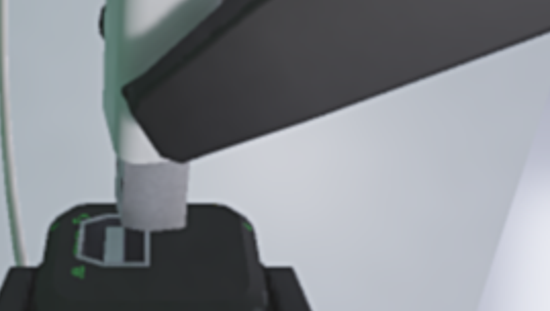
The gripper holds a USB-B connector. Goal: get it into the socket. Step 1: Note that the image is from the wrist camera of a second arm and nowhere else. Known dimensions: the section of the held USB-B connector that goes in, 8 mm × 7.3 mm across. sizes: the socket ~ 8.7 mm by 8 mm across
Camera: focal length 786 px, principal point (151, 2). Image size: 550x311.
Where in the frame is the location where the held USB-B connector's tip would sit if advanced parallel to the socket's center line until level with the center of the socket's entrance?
(147, 247)

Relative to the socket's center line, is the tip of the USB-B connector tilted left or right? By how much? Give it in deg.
left, 3°

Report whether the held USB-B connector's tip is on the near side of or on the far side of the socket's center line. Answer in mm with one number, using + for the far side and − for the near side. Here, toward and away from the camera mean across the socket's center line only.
-2

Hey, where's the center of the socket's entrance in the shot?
(114, 239)

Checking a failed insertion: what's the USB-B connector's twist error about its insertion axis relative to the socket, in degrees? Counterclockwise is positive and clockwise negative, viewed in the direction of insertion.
12°

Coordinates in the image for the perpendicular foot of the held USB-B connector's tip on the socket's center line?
(113, 201)

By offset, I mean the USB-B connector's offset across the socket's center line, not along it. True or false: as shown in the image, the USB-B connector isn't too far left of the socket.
True

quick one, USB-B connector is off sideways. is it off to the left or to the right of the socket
to the right

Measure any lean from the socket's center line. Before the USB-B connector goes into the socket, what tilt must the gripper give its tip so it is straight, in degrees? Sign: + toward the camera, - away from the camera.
+3°

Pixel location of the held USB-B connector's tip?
(147, 209)

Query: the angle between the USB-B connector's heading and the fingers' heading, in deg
59°

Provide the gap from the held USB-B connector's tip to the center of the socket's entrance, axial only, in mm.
6 mm
